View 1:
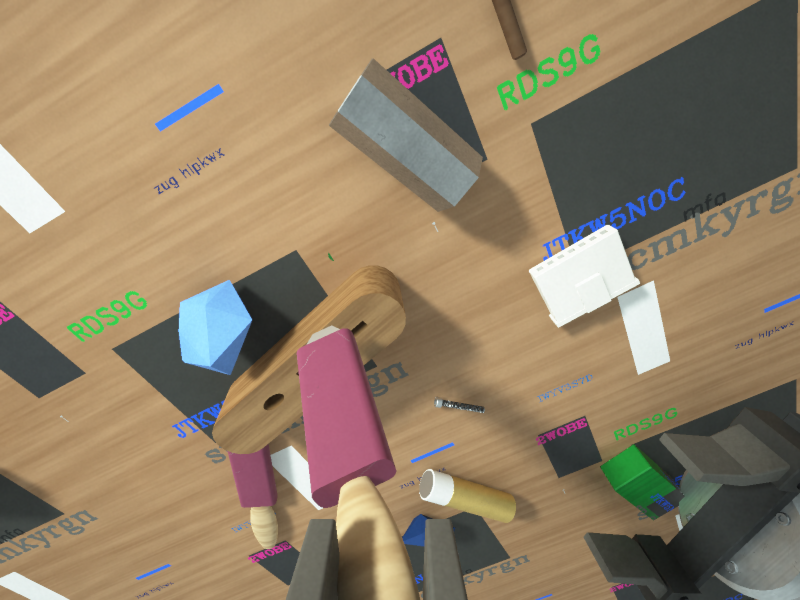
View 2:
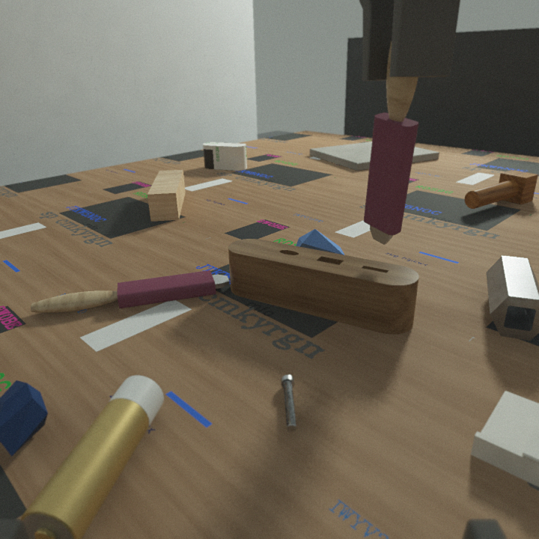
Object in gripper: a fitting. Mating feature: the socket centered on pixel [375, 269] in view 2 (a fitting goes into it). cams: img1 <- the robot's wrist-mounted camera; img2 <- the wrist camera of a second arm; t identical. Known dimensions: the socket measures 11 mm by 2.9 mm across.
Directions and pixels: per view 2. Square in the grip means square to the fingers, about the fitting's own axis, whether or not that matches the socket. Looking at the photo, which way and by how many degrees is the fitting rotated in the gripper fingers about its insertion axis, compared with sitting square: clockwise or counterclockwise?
counterclockwise, 19°

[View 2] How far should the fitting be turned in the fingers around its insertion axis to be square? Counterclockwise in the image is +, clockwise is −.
-19°

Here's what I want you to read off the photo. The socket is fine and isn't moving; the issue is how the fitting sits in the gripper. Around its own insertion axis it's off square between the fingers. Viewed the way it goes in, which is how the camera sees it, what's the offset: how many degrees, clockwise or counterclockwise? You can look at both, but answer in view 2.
19 degrees counterclockwise

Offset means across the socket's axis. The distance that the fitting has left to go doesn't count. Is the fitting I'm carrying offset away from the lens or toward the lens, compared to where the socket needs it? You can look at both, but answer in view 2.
It's offset away from the lens.

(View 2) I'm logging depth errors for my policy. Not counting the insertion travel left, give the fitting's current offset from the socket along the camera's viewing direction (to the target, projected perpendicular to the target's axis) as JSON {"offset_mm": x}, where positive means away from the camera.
{"offset_mm": 11.0}

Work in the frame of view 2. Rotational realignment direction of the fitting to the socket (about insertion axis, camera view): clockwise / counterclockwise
counterclockwise

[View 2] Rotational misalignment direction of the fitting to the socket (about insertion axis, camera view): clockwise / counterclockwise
clockwise

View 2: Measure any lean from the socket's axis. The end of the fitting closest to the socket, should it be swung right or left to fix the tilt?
It should be swung right.

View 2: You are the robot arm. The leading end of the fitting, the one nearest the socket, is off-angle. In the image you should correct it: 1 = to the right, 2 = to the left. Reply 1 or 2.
1

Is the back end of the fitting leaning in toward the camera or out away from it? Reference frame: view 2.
toward

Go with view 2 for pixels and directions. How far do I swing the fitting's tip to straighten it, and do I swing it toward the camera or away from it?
11°, toward the camera

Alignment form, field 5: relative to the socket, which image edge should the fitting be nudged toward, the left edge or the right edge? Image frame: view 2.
Left edge

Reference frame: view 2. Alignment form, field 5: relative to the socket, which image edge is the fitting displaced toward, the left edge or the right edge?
Right edge

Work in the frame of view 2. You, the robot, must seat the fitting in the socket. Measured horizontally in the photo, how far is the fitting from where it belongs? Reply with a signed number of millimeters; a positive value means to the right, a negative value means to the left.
+1.1 mm
